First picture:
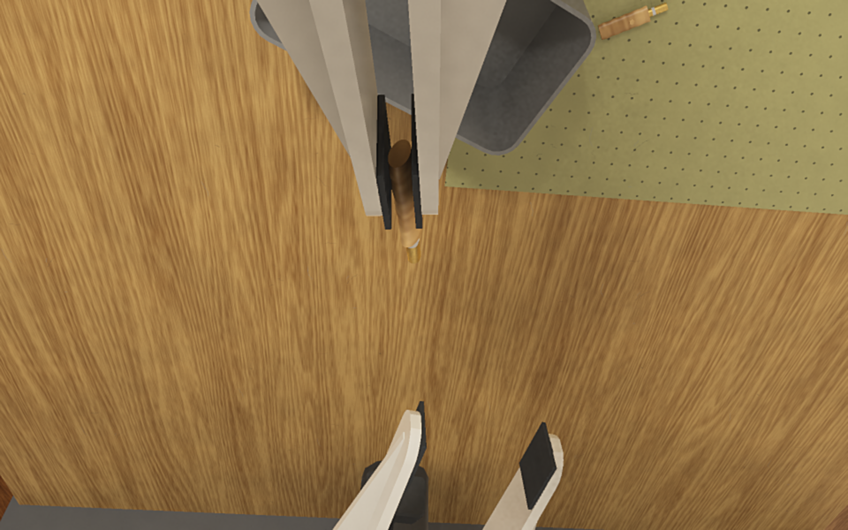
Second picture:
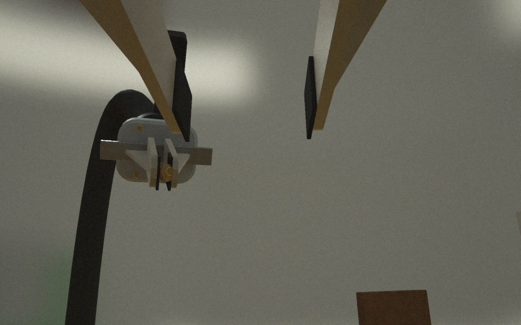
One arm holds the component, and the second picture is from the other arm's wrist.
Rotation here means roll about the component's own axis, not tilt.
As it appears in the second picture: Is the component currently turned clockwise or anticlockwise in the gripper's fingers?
Anticlockwise
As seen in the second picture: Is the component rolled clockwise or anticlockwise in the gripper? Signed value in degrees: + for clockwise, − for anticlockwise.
-13
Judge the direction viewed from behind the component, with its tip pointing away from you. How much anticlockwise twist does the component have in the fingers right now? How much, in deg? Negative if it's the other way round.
-13
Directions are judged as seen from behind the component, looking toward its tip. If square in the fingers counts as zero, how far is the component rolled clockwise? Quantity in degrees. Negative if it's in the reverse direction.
13
